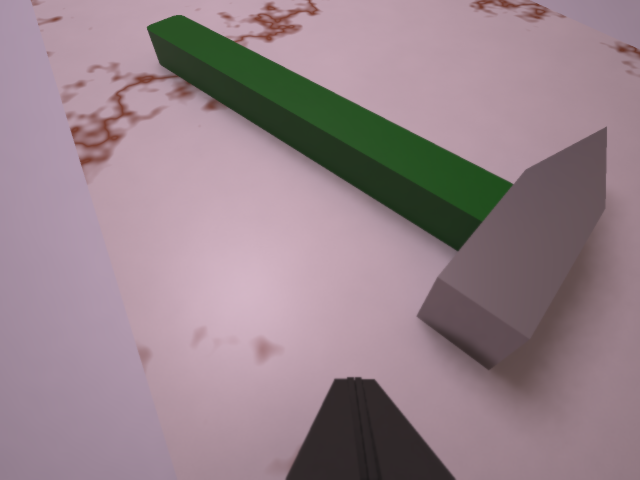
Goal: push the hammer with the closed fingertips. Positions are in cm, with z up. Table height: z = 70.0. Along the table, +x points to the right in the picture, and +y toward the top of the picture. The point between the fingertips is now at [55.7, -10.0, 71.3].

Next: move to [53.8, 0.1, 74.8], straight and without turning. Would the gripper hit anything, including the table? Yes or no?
No

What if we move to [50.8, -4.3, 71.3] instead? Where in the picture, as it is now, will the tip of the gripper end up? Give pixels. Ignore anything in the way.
[217, 233]

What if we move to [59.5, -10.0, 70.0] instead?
[471, 404]

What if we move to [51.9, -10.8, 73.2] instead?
[197, 411]
